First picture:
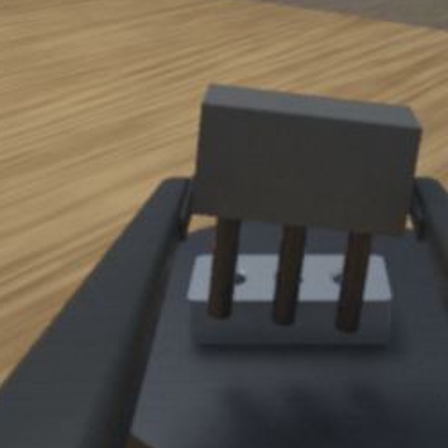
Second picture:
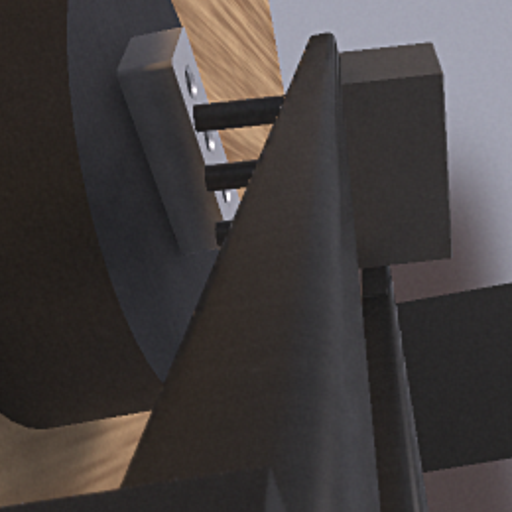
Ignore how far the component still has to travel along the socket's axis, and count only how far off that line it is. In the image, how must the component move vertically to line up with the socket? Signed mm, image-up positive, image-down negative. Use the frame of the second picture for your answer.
+7 mm

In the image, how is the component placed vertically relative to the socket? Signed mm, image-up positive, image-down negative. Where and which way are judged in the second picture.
-7 mm

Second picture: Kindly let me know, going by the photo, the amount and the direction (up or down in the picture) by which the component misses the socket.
Down, 7 mm

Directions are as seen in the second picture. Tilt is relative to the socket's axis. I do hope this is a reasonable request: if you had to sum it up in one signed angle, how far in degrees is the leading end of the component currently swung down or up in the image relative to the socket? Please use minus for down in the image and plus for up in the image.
+5°

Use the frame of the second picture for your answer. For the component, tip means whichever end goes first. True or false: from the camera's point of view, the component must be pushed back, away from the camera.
True

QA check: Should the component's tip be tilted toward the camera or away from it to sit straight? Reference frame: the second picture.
The tip should be tilted 6° away from the camera.

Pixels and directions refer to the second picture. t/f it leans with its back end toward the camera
false
